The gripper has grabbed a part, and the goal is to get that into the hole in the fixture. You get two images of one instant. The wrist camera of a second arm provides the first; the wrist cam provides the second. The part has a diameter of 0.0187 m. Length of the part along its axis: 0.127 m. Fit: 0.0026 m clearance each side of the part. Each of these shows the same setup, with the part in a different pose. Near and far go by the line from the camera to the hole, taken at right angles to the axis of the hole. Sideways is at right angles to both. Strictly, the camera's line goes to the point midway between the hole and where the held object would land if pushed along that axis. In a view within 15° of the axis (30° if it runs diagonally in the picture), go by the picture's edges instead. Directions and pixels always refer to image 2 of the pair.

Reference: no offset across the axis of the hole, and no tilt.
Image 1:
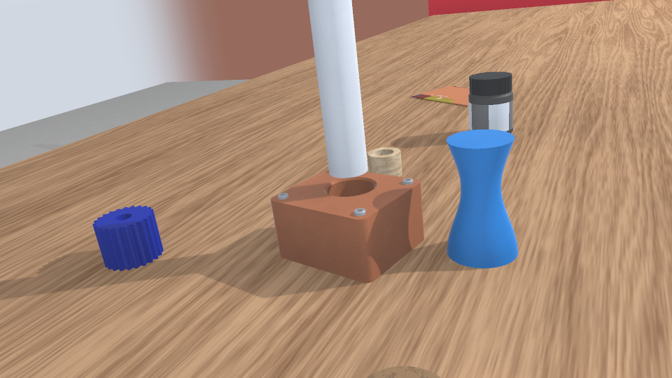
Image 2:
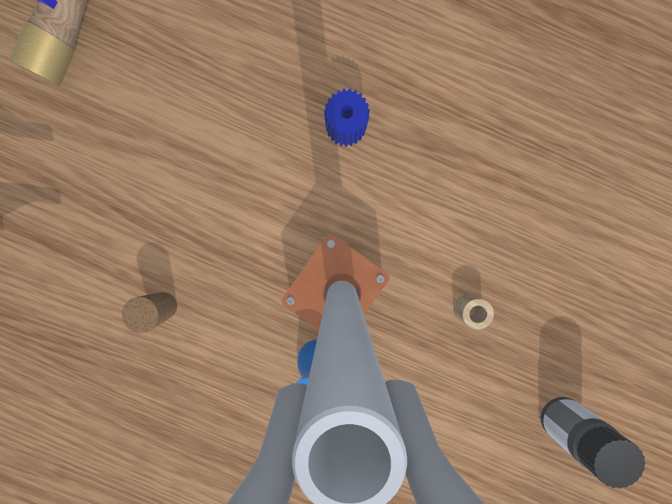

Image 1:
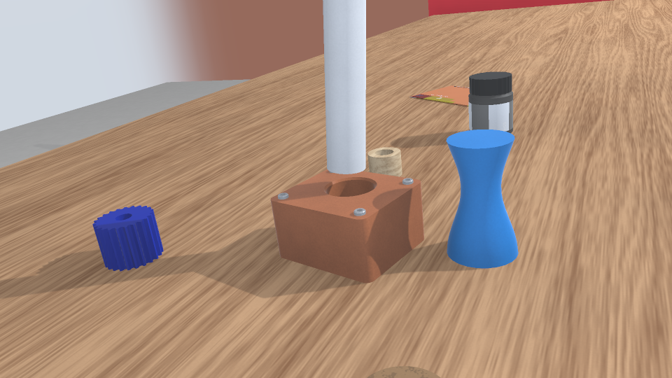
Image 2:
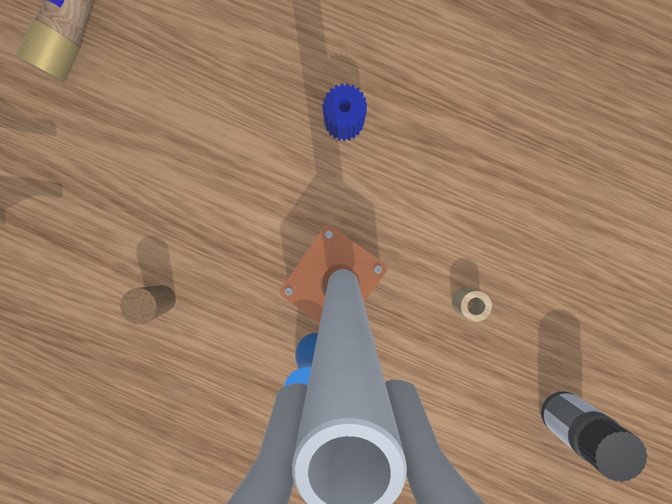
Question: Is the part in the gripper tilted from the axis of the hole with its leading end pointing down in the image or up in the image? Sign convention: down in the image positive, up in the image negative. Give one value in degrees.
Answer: -5
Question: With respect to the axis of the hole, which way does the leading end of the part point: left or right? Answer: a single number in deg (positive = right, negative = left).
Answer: 0
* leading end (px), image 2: x=343, y=283
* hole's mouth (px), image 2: x=339, y=283
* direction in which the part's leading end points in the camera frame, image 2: [0.02, -0.12, 0.99]

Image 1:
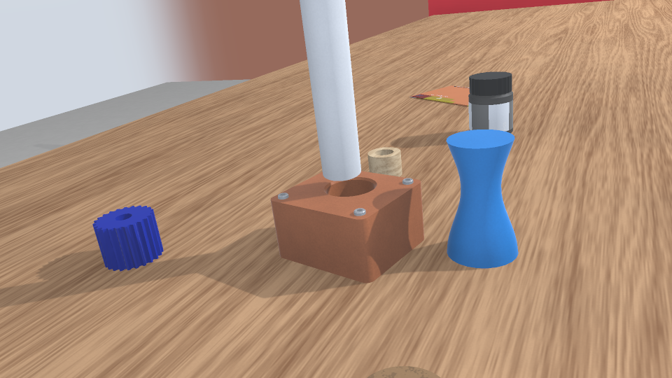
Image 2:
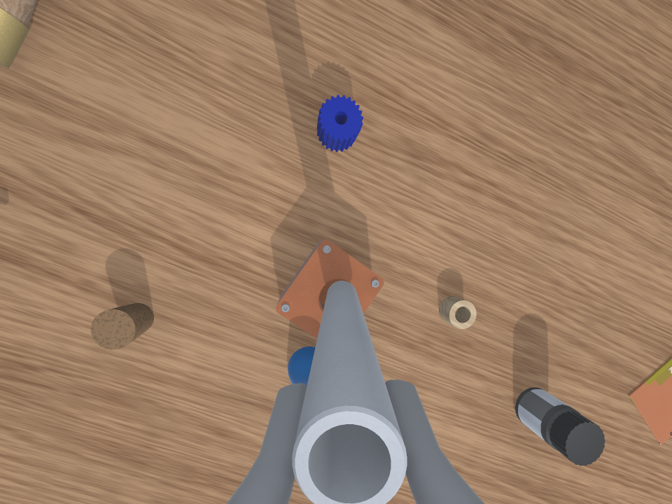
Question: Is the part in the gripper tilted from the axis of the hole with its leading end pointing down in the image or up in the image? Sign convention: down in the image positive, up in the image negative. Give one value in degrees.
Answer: -1
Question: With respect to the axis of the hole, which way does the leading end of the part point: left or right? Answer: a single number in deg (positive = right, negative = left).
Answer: +8
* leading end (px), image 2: x=341, y=295
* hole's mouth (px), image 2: x=337, y=298
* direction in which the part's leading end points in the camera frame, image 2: [0.01, -0.05, 1.00]

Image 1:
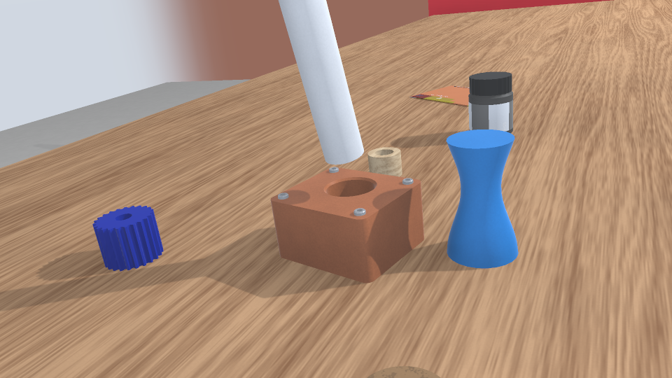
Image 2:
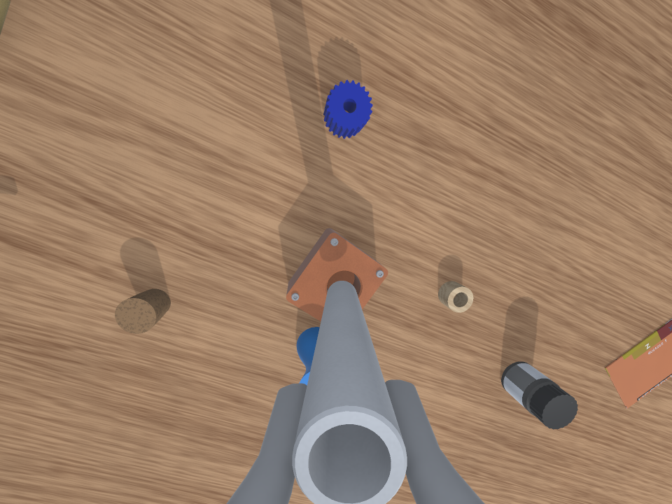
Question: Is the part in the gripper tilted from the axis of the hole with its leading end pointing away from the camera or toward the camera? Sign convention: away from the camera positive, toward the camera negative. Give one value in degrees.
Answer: +10
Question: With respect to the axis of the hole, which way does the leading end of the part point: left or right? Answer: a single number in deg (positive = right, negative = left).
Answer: +4
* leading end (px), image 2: x=341, y=295
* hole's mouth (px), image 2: x=344, y=287
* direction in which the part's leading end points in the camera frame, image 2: [0.01, -0.05, 1.00]
